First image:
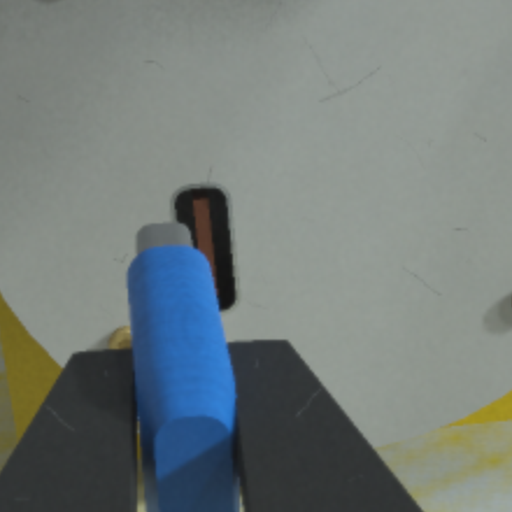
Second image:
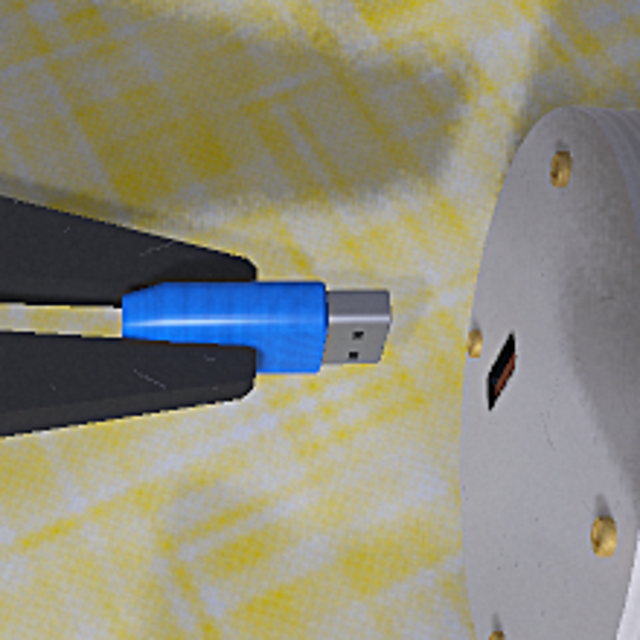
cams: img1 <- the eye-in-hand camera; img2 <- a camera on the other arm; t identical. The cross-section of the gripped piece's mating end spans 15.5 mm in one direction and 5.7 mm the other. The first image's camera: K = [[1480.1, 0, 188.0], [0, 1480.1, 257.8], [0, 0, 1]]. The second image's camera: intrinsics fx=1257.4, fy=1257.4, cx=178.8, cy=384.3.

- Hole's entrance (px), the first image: [205, 251]
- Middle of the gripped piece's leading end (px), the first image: [166, 288]
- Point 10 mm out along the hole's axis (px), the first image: [209, 284]
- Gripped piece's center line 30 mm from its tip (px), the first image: [188, 439]
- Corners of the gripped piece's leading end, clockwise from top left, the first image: [134, 224], [189, 219], [196, 350], [143, 355]
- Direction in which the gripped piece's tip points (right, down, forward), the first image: [-0.08, -0.42, 0.90]
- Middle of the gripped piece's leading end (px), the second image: [383, 327]
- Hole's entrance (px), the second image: [501, 372]
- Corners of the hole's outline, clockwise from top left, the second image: [513, 327], [517, 365], [489, 414], [486, 378]
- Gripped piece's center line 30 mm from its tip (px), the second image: [178, 330]
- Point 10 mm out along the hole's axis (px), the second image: [433, 368]
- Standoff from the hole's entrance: 17.7 mm
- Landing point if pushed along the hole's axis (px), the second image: [504, 333]
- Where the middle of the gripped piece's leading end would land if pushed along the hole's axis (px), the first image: [163, 228]
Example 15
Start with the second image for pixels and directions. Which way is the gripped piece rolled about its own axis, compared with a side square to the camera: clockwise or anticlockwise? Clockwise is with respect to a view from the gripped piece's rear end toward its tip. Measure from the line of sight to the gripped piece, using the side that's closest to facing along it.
Anticlockwise
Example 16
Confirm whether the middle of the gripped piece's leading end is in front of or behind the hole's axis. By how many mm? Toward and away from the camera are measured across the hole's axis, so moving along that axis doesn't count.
In front, 0.7 mm
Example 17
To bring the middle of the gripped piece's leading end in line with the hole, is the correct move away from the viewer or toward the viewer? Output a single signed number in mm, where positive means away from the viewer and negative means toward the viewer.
0.7
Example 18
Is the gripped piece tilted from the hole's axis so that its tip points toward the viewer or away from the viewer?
Toward
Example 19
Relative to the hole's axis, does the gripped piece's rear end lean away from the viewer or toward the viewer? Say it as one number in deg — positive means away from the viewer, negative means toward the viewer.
2
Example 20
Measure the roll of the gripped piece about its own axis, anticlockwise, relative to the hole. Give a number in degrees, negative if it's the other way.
-3
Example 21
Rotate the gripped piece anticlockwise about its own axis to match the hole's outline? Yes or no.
Yes
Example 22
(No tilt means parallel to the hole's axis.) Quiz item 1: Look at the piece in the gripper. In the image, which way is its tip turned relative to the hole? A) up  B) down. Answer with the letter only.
A
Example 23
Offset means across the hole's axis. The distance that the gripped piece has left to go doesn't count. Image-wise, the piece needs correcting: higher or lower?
Lower
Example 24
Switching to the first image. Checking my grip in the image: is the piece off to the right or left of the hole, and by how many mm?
Left, 4.7 mm
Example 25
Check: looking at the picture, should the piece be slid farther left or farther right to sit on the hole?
Farther right
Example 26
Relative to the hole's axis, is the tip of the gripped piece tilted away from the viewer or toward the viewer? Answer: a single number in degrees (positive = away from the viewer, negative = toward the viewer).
-3
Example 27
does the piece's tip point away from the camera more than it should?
no
